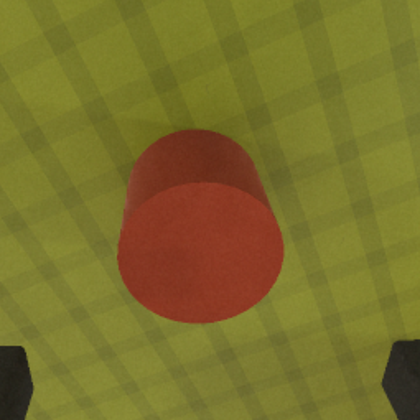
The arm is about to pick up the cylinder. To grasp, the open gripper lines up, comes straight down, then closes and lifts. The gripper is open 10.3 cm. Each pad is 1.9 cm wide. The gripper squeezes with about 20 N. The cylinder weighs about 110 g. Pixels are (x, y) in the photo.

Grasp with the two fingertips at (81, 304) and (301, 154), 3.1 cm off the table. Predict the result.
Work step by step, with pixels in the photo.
Way in: clear.
The fingers overlap it by 2.1 cm from their tips.
Width at the pads: 5.5 cm
Once gripped, the pads press on it head-on.
Weight: about 110 g
Center of mass: (196, 222), 0.1 cm horizontally from the middle of where it's gripped
The pads can hold that.
Answer: It's held firmly, and lifts cleanly.
